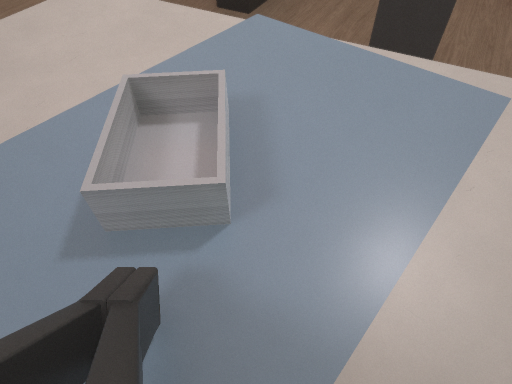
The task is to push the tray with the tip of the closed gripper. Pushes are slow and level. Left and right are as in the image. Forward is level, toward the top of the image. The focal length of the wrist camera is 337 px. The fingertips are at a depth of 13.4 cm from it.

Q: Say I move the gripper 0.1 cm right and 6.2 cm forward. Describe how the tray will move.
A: It slides along with almost no turn.
